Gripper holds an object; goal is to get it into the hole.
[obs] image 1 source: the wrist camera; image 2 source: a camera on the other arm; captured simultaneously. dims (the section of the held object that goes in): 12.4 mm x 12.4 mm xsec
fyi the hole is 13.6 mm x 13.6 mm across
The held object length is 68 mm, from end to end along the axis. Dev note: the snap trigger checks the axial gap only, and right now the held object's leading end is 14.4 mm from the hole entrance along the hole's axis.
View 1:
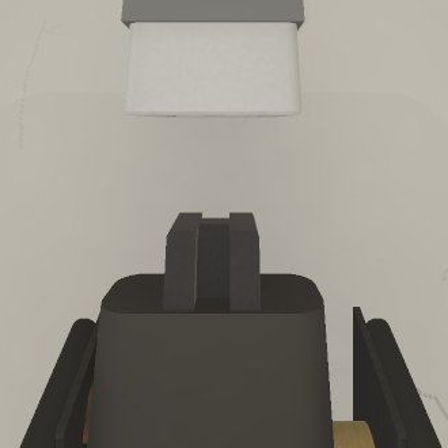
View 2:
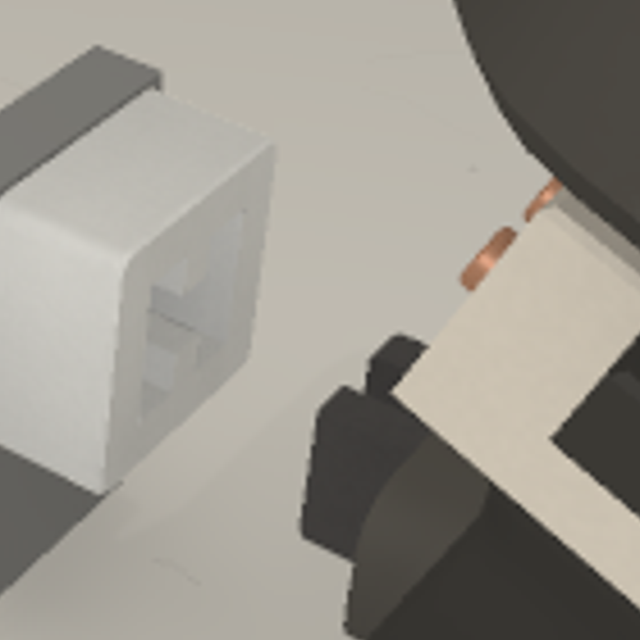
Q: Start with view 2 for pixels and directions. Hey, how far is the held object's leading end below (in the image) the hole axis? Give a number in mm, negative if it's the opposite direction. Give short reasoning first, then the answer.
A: Tip at (345, 432), hole at (190, 315)
Gap along the axis ≈ 14.4 mm
Pushed straight in, it lands at (186, 358)
Its miss has a component of 40.6 px down in the image
Scale that way ≈ 12.56 px/mm
Offset = 40.6 / 12.56 = 3.2 mm
Final answer: 3.2

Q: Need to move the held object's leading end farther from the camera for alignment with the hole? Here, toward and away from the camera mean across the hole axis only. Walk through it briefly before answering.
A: View 2: tip at (345, 432), hole at (190, 315)
View 1: tip at (214, 220), hole at (214, 116)
Let g be the gap along the axis, d the offset away from view 2's camera, and s the offset downward in view 2
s ≈ 3.2 mm
In view 2 it looks 14.4 mm out along the axis: 0.93 g + 0.38 d = 14.4
In view 1 it looks 0.2 mm across the axis (right is positive): 0.79 d - 0.62 s = 0.2
Solving: g = 14.4 mm, d = 2.8 mm
Final answer: no

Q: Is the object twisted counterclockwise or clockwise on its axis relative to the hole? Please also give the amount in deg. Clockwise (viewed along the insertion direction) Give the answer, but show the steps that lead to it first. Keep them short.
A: Across its tip, its midline runs from (336, 490) to (355, 371)
Matched to the hole, that would run from (336, 490) to (355, 371)
So it's rolled about 0°
Final answer: 0°

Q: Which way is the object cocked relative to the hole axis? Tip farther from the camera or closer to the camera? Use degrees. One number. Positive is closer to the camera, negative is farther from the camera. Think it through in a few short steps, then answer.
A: Tip at (345, 432)
10 mm back along its center line: (463, 486)
If it were straight, that would be at (463, 486)
The difference has a component of 0.0 px closer to the camera
At about 3.52 px/mm, that's 0.0 / 3.52 = 0.0 mm
Its tail end leans asin(0.0 / 10) = 0° that way
Final answer: 0

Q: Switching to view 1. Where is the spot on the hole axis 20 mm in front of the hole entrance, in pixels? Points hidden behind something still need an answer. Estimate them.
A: (212, 277)

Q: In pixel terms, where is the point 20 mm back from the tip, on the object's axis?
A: (212, 401)

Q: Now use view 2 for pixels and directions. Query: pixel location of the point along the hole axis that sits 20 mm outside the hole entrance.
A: (418, 418)

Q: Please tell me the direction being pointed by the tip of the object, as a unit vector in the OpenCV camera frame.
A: [-0.81, -0.34, 0.49]

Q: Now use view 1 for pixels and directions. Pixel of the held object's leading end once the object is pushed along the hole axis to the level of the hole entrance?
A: (216, 116)

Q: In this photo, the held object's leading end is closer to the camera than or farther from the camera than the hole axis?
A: farther
